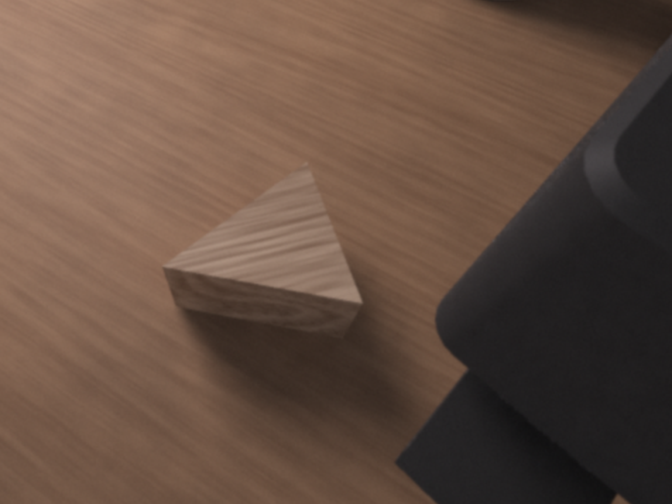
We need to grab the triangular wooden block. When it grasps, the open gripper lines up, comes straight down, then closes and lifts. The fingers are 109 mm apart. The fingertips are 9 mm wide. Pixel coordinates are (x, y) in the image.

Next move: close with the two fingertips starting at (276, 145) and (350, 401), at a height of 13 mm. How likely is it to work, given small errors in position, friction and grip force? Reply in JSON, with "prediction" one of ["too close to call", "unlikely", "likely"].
{"prediction": "likely"}
